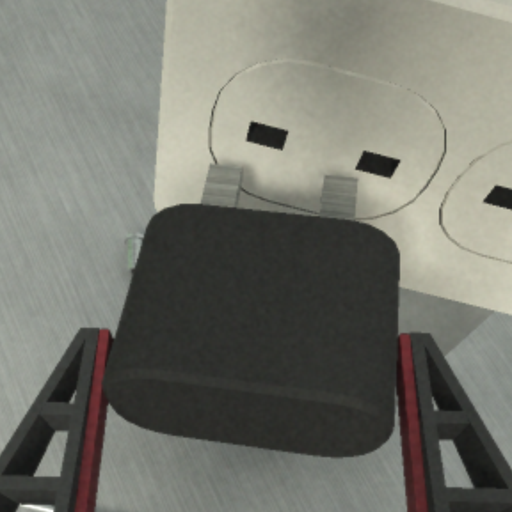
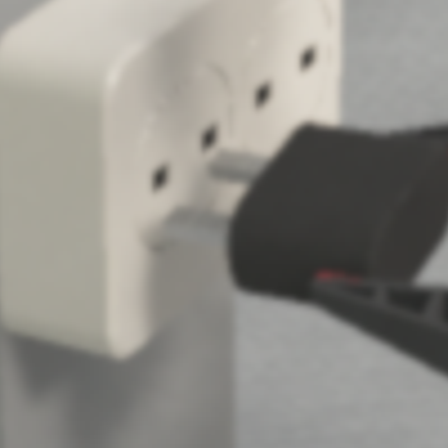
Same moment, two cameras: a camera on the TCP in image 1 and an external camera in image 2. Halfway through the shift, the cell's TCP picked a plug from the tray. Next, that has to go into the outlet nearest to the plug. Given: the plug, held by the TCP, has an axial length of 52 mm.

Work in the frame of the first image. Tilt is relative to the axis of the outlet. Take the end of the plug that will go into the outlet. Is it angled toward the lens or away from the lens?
Away from the lens
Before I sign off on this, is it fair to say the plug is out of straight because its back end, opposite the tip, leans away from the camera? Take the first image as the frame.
No
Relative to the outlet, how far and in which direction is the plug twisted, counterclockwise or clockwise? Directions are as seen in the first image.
It's twisted 10° counterclockwise.
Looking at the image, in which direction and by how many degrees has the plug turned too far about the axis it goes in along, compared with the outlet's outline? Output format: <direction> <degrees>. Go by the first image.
counterclockwise 10
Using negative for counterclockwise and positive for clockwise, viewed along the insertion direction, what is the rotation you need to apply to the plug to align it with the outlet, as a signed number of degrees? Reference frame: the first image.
+10°
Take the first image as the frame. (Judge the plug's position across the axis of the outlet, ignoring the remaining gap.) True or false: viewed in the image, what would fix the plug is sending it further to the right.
True
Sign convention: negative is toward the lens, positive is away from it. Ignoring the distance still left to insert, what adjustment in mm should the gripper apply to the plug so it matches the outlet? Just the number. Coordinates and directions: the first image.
-3.4
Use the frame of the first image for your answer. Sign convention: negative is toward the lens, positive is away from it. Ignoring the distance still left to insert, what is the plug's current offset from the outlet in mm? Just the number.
3.4
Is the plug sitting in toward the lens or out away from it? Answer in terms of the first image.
out
